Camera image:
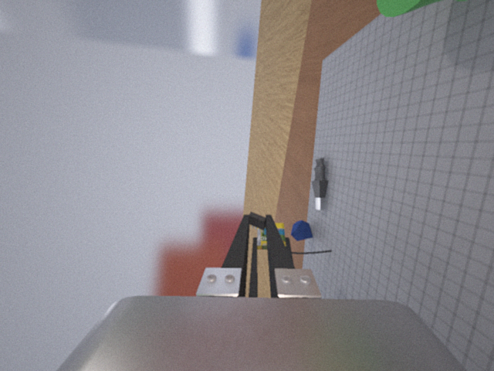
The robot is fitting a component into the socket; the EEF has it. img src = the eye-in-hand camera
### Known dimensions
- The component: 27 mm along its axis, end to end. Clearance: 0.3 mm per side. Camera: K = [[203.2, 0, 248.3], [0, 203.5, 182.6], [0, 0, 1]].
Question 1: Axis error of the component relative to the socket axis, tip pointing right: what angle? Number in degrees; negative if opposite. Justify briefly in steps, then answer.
Tip at (257, 229)
20 mm back along its center line: (257, 220)
If it were straight, that would be at (257, 220)
The difference has a component of 0.0 px right
At about 1.11 px/mm, that's 0.0 / 1.11 = 0.0 mm
Its tail end leans asin(0.0 / 20) = 0° that way
=> 0
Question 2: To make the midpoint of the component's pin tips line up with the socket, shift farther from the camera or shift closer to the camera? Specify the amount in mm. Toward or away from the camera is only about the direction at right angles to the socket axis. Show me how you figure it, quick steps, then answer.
Tip at (257, 229), socket at (268, 234)
Gap along the axis ≈ 27.5 mm
Pushed straight in, it lands at (257, 240)
Its miss has a component of 6.7 px closer to the camera
Scale that way ≈ 0.87 px/mm
Offset = 6.7 / 0.87 = 7.7 mm
=> 7.7 mm farther
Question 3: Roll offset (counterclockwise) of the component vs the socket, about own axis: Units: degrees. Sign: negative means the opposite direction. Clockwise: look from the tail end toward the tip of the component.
-24
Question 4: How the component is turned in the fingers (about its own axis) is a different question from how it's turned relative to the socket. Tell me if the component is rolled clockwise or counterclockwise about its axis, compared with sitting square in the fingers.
Clockwise
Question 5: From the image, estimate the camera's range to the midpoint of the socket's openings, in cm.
23.3 cm
